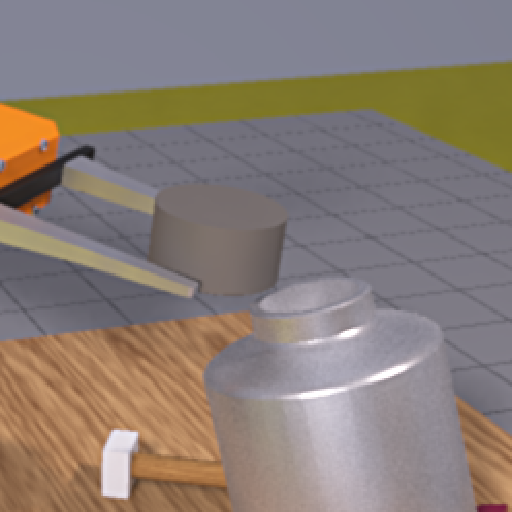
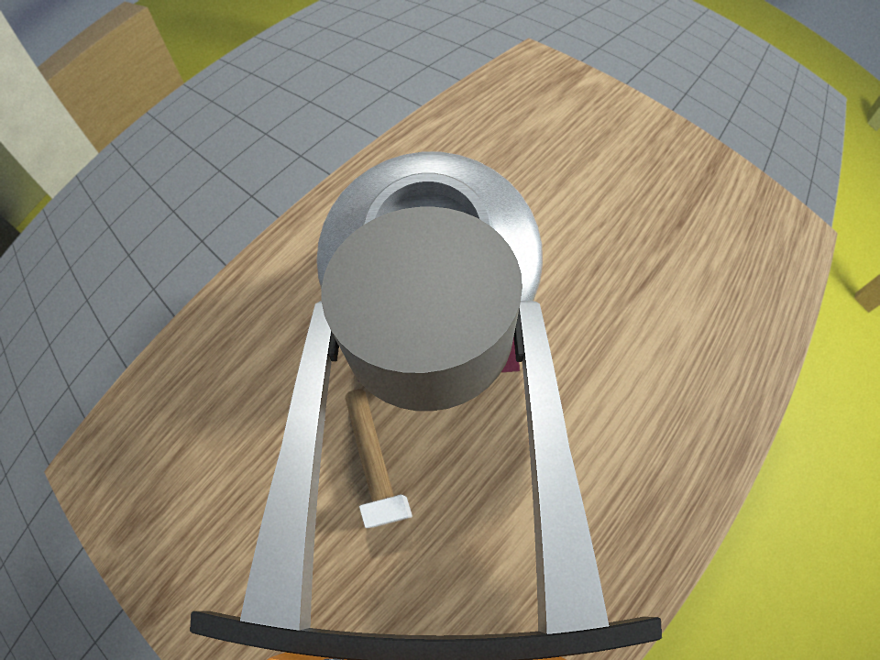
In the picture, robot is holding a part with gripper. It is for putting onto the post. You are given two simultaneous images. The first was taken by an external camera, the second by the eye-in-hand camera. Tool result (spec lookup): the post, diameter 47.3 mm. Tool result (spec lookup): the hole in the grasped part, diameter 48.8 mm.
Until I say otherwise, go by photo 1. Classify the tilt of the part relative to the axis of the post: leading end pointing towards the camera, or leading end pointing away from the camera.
away
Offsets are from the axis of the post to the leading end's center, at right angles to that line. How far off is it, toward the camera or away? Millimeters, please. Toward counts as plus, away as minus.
-16.6 mm
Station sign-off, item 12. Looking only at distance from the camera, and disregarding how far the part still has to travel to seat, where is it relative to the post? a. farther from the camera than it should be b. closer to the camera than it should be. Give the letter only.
a
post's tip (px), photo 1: x=308, y=296
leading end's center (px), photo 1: x=212, y=270
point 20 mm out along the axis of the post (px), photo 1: x=298, y=246
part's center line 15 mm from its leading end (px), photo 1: x=217, y=235
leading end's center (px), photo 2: x=427, y=330
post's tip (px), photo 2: x=426, y=229
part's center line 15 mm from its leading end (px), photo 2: x=423, y=304
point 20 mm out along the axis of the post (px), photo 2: x=424, y=207
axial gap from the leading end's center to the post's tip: 13.9 mm
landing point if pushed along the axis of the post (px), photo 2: x=429, y=336
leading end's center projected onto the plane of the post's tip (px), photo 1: x=219, y=303
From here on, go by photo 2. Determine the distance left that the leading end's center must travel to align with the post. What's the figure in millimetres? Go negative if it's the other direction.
1.1
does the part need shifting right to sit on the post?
no
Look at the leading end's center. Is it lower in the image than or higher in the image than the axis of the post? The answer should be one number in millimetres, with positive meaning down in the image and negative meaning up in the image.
38.4
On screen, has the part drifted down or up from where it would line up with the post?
Down
